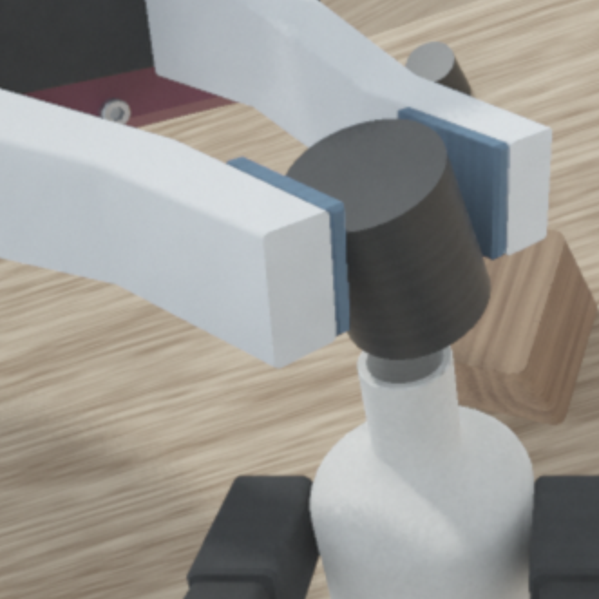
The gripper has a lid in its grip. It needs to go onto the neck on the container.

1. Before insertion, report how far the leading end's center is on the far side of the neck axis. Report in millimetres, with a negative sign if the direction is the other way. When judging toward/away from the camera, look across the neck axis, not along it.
1.8
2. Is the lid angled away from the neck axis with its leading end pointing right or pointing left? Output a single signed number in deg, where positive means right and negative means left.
11
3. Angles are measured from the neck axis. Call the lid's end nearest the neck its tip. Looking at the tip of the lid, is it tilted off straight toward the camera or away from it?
Away
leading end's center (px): [418, 301]
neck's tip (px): [404, 358]
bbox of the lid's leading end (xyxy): [345, 247, 491, 361]
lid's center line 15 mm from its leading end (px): [376, 204]
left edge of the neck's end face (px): [357, 365]
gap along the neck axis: 6.3 mm
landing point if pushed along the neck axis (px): [423, 345]
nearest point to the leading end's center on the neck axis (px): [398, 313]
